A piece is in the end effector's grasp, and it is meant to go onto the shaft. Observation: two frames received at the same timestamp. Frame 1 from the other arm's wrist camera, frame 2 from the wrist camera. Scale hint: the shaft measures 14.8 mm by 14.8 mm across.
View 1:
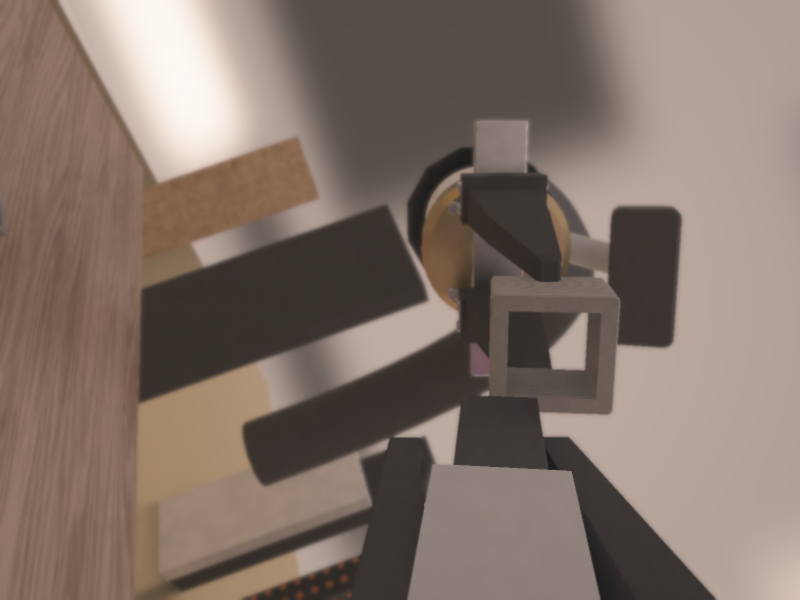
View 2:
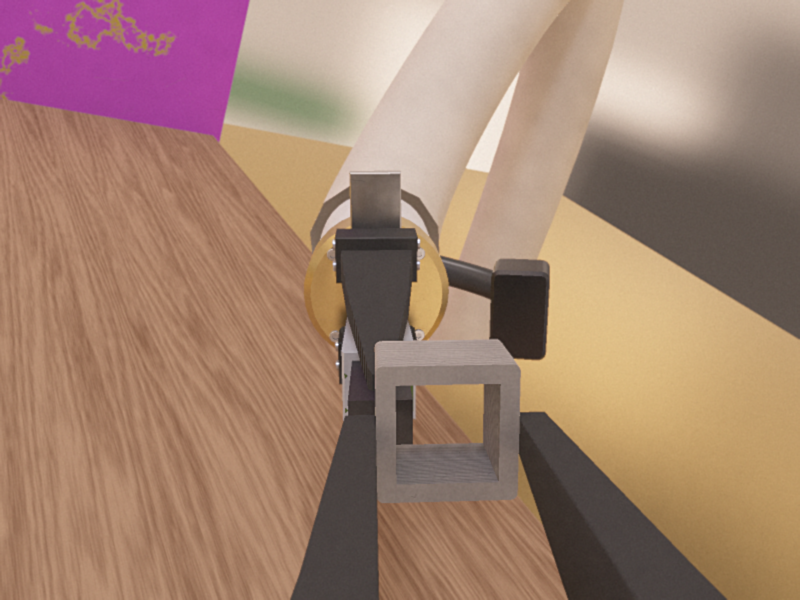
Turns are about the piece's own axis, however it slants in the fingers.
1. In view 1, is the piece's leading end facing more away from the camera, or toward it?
toward
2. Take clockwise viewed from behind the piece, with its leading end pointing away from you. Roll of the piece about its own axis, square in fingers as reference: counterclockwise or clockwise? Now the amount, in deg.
0 deg
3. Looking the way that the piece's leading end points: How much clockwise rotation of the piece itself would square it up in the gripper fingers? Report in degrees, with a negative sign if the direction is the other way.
0
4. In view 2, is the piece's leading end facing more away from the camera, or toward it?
away
